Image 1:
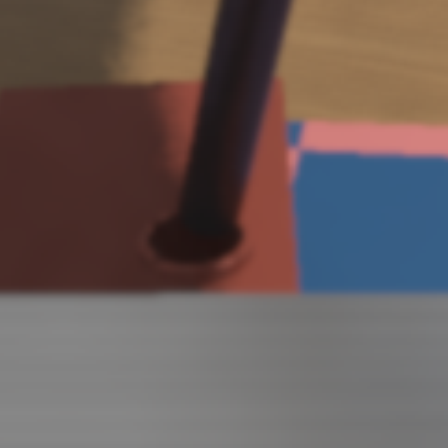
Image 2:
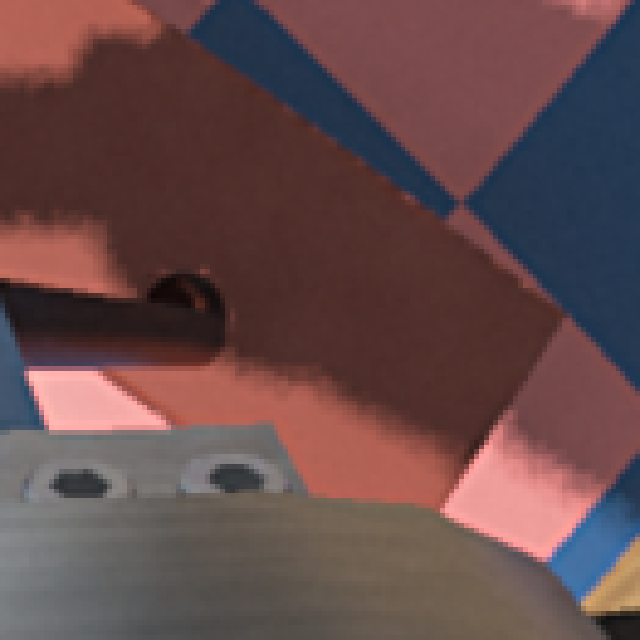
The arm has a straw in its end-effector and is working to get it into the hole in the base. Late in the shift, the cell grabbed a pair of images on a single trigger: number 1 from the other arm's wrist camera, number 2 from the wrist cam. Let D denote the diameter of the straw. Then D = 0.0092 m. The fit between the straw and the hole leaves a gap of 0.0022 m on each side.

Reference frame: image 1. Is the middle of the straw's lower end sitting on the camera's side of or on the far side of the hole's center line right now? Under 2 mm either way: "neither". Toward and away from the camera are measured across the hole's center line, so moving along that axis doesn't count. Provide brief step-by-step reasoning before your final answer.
Tip at [208, 211], hole at [196, 236]
Gap along the axis ≈ 1.8 mm
Pushed straight in, it lands at [209, 222]
Its miss has a component of 13.3 px away from the camera
Scale that way ≈ 3.91 px/mm
Offset = 13.3 / 3.91 = 3.4 mm
=> Far side
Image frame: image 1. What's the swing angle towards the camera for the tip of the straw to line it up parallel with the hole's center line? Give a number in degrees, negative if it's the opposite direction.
+19
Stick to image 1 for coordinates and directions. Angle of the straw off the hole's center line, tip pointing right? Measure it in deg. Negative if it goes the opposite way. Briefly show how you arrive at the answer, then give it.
Tip at [208, 211]
30 mm back along its center line: [240, 66]
If it were straight, that would be at [196, 24]
The difference has a component of 40.0 px right
At about 7.58 px/mm, that's 40.0 / 7.58 = 5.3 mm
Its back end leans asin(5.3 / 30) = 10° that way, so its tip points left
=> -10
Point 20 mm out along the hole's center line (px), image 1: [187, 114]
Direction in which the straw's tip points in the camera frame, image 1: [-0.13, 0.74, 0.66]
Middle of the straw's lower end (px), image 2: [196, 338]
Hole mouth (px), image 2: [183, 315]
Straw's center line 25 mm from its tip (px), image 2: [156, 336]
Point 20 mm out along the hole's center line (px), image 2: [202, 313]
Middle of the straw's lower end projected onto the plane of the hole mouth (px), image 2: [194, 338]
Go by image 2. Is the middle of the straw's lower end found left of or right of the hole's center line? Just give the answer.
Right
